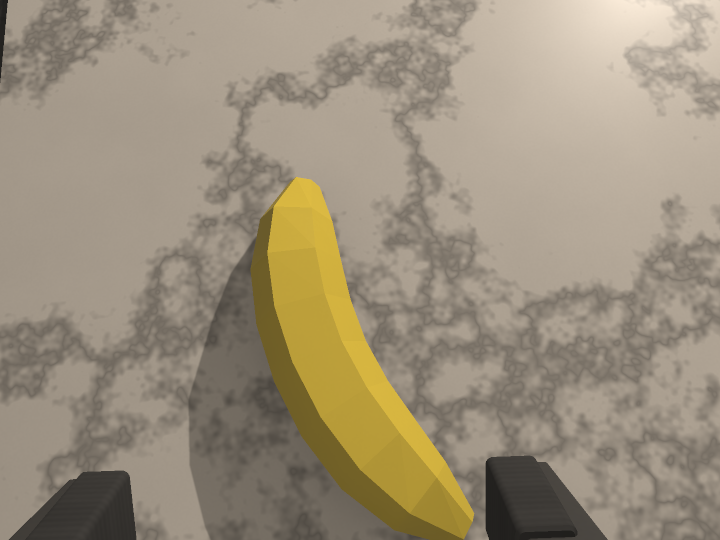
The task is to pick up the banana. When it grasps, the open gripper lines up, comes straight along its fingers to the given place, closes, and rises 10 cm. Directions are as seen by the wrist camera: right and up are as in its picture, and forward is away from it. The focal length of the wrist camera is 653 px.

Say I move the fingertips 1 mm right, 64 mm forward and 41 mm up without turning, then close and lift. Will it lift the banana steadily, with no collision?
No.

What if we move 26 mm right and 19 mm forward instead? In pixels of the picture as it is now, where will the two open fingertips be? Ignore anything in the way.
(295, 473) and (595, 462)

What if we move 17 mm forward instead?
(163, 476) and (468, 465)

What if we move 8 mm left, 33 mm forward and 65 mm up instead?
(150, 158) and (421, 148)

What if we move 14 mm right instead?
(213, 507) and (563, 495)
